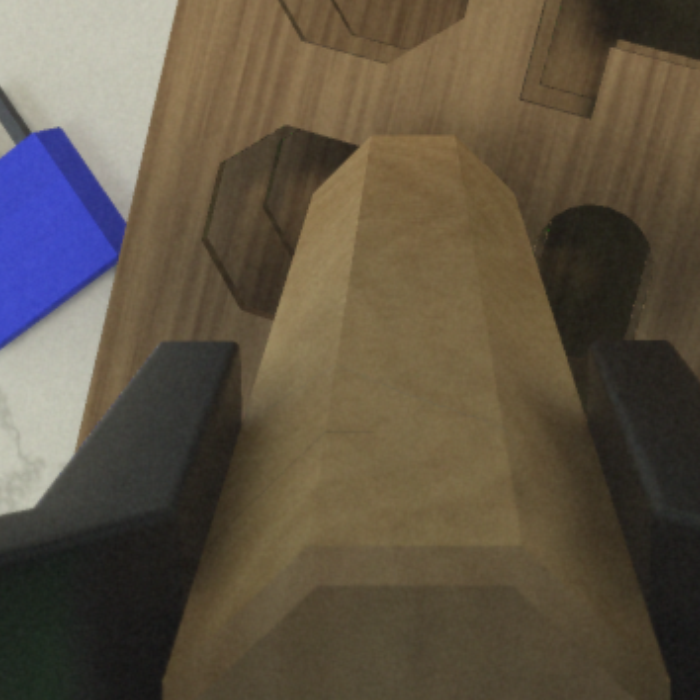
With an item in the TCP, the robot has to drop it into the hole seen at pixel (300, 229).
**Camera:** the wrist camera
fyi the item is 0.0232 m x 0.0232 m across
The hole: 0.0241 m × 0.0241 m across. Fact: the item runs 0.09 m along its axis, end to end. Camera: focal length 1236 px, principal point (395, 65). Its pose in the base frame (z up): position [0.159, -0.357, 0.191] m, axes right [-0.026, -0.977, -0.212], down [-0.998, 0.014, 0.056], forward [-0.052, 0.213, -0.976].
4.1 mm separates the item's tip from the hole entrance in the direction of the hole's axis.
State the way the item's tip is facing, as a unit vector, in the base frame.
[0.10, 0.20, -0.98]

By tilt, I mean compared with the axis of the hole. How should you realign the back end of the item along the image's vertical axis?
Tilt it up

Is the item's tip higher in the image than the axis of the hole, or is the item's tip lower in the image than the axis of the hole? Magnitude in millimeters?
higher, 1.3 mm

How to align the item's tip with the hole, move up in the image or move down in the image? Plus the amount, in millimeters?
down, 1.3 mm

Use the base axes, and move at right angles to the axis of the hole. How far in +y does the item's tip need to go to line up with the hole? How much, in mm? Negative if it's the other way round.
15.0

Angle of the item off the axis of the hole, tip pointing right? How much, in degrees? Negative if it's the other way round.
-11

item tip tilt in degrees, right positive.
-11

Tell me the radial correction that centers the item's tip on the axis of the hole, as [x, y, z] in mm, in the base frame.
[-0.9, 15.0, 0.0]
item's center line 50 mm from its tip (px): (414, 416)
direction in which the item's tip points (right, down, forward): [0.01, -0.15, 0.99]
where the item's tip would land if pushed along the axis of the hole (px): (420, 224)
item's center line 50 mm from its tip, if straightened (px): (285, 351)
